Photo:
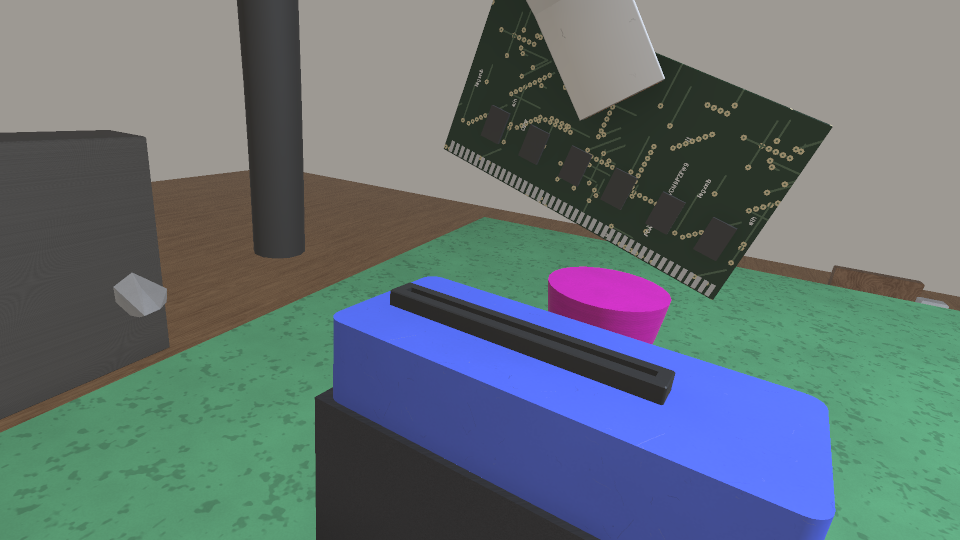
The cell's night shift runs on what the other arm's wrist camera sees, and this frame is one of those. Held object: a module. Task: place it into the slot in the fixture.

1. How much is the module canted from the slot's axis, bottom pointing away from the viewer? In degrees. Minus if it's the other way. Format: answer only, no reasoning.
7
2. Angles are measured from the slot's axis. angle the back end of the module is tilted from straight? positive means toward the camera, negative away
+7°
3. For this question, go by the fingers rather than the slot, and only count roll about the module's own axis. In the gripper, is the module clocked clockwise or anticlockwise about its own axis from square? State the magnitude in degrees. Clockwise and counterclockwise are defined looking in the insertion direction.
12° clockwise
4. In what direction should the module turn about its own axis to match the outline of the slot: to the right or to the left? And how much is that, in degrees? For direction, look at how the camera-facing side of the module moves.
2° left
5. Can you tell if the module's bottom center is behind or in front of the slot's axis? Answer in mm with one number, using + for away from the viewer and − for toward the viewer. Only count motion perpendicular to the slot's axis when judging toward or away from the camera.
-8
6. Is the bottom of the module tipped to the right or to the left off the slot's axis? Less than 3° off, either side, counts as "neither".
Left
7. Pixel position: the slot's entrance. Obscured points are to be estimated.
(517, 325)
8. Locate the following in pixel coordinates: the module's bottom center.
(565, 216)
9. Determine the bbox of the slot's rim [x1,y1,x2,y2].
[406, 287, 656, 375]
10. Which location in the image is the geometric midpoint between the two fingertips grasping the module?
(622, 100)
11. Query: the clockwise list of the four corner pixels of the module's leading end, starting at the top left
(448, 152), (451, 151), (705, 294), (704, 296)
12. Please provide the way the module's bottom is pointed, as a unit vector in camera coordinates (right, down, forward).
[-0.34, 0.82, 0.46]
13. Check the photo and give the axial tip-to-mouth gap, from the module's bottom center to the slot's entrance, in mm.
41
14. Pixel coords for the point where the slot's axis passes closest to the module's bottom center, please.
(533, 206)
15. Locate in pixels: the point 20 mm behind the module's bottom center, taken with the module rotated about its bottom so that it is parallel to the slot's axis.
(576, 148)
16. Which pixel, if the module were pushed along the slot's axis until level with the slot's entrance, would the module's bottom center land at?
(546, 341)
